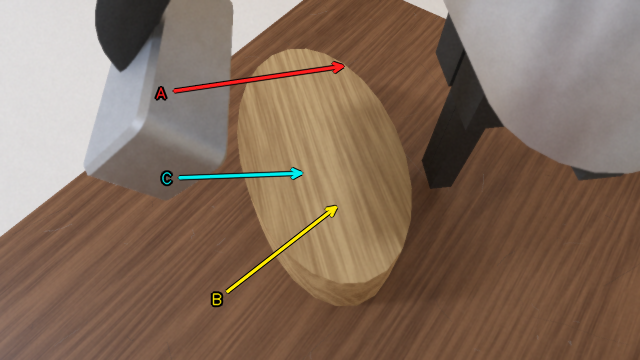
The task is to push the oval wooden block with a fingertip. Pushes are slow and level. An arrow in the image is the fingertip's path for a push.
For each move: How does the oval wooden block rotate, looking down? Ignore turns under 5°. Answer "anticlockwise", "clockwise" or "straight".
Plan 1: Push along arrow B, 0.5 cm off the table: anticlockwise
